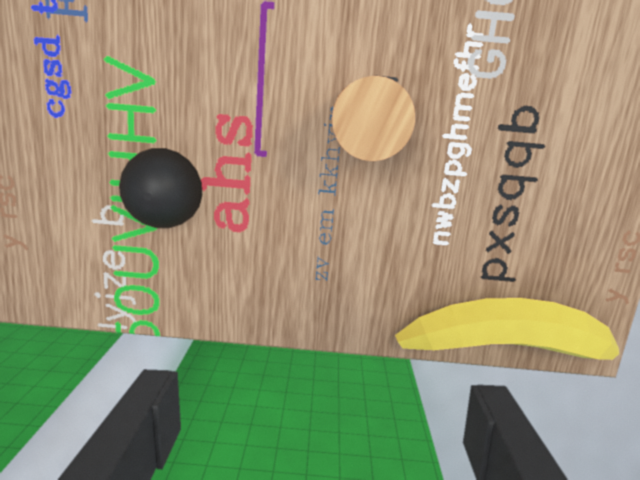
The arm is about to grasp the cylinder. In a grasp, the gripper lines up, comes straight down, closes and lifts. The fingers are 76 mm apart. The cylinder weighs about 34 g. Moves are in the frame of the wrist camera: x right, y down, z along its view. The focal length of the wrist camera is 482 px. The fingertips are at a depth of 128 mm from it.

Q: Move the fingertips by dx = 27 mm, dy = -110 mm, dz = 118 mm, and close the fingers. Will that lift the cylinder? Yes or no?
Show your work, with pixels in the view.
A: Open fingertips: [299, 108] and [448, 113]
Their height above the table: 20 mm
Way in: clear.
The fingers overlap it by 35 mm from their tips.
Width at the pads: 35 mm
Once gripped, the pads press on it head-on.
Weight: about 34 g
Center of mass: [369, 116], 3 mm horizontally from the middle of where it's gripped
The pads can hold that.
Answer: Yes
